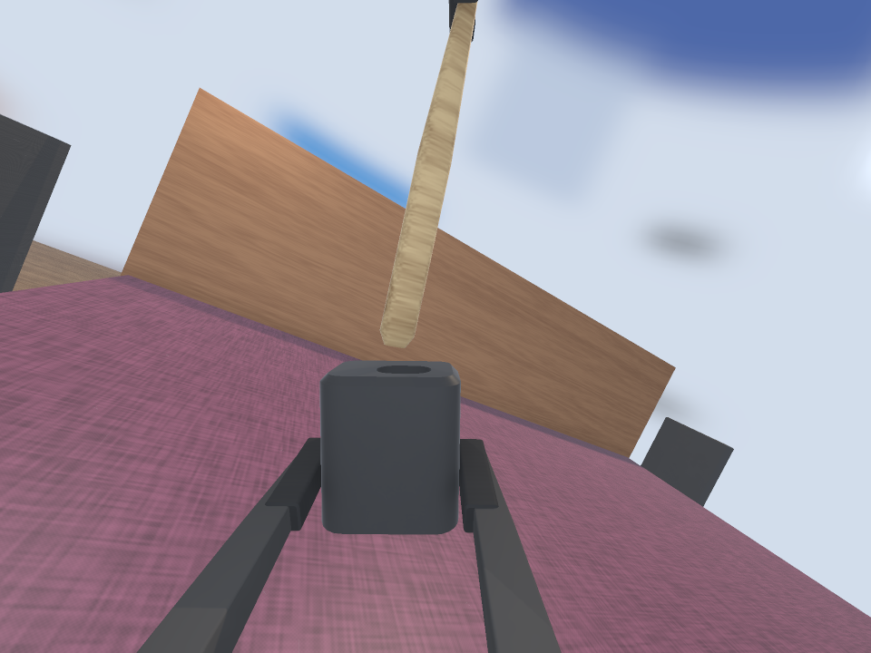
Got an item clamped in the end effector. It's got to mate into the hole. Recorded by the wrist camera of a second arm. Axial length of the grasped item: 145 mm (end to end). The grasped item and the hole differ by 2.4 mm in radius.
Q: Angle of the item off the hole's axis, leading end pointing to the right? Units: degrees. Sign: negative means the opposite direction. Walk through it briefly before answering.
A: Leading end at (394, 346)
50 mm back along its center line: (428, 188)
If it were straight, that would be at (394, 179)
The difference has a component of 33.8 px to the right
At about 3.3 px/mm, that's 33.8 / 3.3 = 10.2 mm
Its tail end leans asin(10.2 / 50) = 12° that way, so its leading end points to the left
So: -12
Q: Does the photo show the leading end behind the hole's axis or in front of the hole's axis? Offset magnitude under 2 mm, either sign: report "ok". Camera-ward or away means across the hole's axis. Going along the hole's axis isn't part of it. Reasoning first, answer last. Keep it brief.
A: Leading end at (394, 346), hole at (404, 369)
Gap along the axis ≈ 5.5 mm
Pushed straight in, it lands at (394, 364)
Its miss has a component of 5.5 px away from the viewer
Scale that way ≈ 0.66 px/mm
Offset = 5.5 / 0.66 = 8.3 mm
So: Behind
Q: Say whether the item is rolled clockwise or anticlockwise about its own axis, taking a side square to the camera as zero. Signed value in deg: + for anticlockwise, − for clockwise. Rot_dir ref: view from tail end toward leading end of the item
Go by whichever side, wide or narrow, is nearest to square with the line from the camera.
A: 20
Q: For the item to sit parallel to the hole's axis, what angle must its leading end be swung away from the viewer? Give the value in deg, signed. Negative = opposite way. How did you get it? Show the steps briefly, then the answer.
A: If it were straight, the item would be seen about 82° from end-on
It's seen about 85° from end-on
Its tail end leans 85 - 82 = 3° away from the viewer, so its leading end points toward the viewer
So: 3
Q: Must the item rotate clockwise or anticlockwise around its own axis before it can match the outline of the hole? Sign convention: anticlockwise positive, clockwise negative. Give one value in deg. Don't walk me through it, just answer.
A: -26
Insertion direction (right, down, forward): [-0.01, 1.00, 0.08]
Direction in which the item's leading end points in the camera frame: [-0.21, 0.98, 0.00]
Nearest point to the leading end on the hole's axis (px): (404, 350)
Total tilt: 12 deg
